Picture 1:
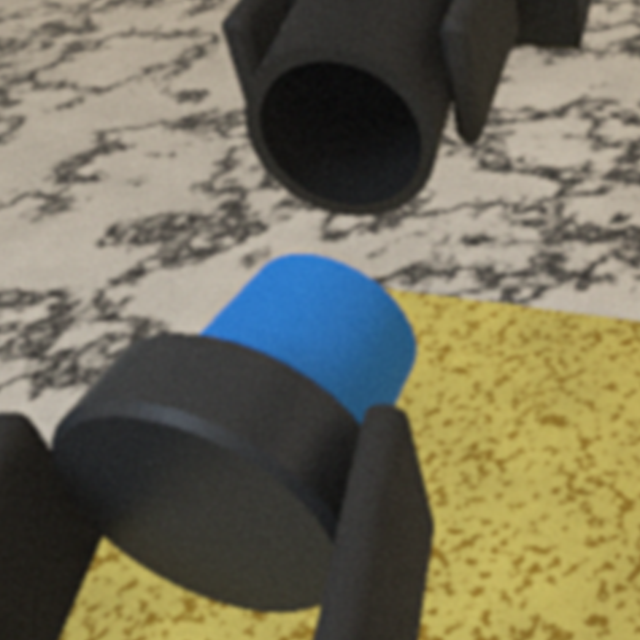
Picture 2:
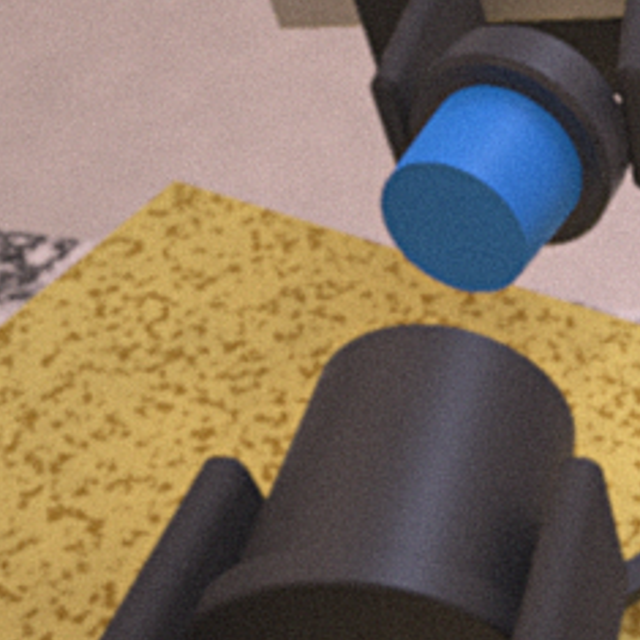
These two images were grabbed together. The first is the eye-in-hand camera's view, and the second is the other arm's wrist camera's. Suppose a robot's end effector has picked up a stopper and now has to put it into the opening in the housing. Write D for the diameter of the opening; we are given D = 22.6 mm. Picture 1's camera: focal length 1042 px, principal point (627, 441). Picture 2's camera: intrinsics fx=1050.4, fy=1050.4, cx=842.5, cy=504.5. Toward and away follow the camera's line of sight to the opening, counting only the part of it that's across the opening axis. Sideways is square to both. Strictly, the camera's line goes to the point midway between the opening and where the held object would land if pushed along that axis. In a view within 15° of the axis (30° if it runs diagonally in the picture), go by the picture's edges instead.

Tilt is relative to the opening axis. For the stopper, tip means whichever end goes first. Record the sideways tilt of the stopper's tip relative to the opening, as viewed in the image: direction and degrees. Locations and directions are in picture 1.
Right, 11.7°
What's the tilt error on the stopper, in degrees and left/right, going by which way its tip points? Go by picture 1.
11.7° right
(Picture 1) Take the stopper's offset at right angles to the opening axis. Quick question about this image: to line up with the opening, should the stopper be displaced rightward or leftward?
It should be displaced leftward.
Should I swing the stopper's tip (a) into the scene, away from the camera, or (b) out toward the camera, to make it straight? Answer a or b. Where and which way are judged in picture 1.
a
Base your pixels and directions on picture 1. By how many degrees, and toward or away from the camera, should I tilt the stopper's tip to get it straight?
6.2 degrees, away from the camera.
